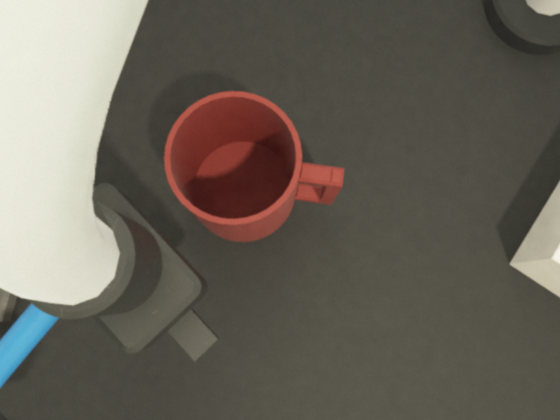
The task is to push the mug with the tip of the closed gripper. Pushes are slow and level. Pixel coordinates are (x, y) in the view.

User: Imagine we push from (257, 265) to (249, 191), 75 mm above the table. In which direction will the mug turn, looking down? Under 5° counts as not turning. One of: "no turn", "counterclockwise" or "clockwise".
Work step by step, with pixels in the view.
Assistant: In the view, it goes mostly up.
The center of mass is at (247, 178). Projected to the push's height, it's at (245, 168).
The push's line passes through the center of mass.
Pushing up, through the center of mass, slides it with almost no turn.
Answer: no turn
